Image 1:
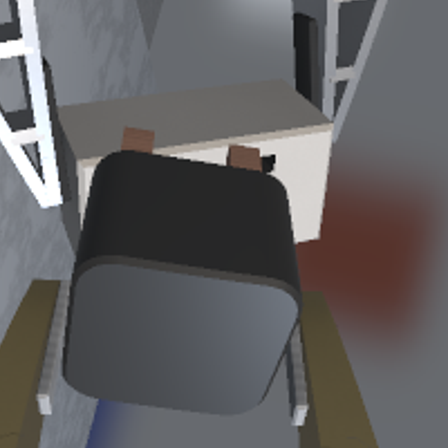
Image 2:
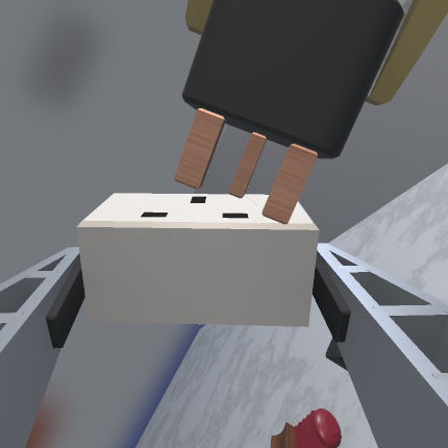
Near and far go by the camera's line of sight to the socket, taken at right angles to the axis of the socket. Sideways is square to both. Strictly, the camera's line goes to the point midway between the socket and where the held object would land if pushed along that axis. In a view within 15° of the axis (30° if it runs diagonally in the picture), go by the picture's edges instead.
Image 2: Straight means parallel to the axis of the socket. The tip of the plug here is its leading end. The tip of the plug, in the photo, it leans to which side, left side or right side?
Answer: left
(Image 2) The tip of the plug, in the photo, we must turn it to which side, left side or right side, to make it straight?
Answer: right
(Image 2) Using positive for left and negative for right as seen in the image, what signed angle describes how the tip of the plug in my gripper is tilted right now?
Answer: 20°
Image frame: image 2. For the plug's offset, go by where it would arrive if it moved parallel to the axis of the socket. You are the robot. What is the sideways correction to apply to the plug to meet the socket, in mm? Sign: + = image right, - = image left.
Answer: -10.1 mm
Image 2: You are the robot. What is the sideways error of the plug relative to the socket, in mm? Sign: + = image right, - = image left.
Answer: +10.1 mm
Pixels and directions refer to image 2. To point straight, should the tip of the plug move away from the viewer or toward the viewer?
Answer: away
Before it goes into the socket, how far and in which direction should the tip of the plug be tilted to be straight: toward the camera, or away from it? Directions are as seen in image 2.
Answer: 6° away from the camera
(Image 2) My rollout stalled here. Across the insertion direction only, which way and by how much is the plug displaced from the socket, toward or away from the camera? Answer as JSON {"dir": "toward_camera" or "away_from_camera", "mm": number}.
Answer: {"dir": "toward_camera", "mm": 12.4}
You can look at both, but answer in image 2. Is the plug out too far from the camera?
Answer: No
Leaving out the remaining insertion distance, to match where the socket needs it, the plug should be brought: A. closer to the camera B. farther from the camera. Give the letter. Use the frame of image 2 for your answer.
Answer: B
